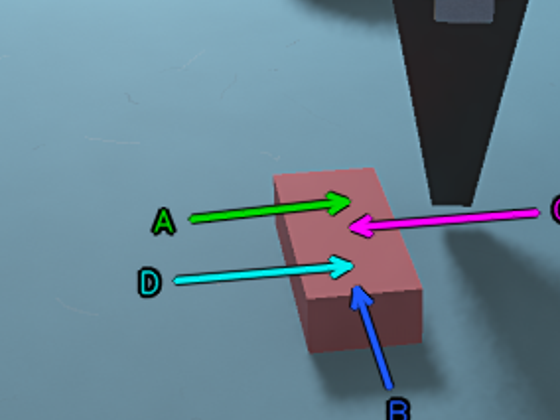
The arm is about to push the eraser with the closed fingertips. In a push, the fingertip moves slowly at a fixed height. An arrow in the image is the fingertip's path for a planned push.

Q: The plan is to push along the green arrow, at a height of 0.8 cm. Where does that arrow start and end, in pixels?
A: From (192, 219) to (346, 201)

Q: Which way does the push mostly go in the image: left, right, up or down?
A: right

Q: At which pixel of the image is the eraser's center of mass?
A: (343, 254)

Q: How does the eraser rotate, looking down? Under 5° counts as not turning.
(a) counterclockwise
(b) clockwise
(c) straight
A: b
